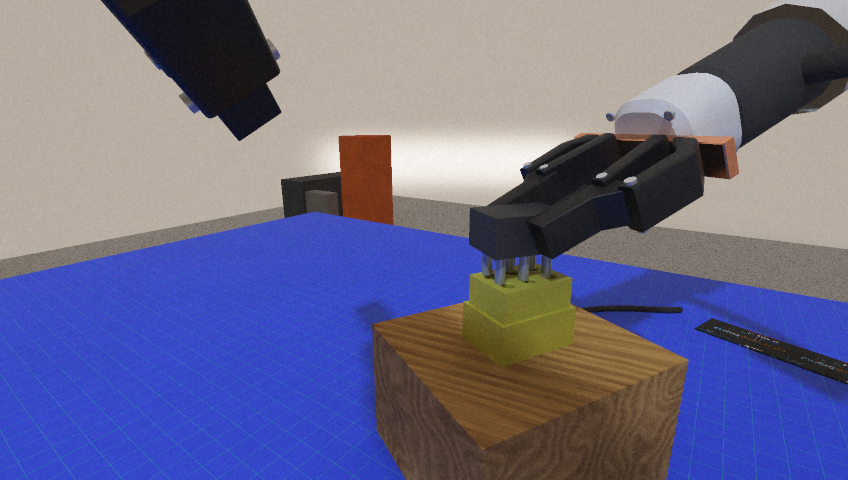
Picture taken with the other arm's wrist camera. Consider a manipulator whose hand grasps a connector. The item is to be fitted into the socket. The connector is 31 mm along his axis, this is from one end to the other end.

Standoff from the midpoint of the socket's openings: 0.1 mm

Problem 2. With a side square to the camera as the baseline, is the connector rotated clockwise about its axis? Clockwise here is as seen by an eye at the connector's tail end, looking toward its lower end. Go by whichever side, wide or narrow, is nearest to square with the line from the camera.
No

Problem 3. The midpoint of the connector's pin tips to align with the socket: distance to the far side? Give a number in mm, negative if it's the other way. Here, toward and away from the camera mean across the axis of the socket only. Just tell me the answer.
-0.8

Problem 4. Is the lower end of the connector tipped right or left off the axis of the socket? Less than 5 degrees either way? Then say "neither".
neither

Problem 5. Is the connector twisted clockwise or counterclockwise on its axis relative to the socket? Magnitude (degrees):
Clockwise, 8 degrees

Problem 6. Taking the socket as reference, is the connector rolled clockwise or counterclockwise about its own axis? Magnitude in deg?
Clockwise, 8 degrees
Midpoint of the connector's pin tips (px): [515, 275]
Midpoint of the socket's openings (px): [520, 276]
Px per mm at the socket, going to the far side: 0.7
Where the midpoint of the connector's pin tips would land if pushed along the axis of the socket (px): [515, 275]
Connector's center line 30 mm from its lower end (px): [519, 211]
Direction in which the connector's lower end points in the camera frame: [0.01, 0.96, 0.27]
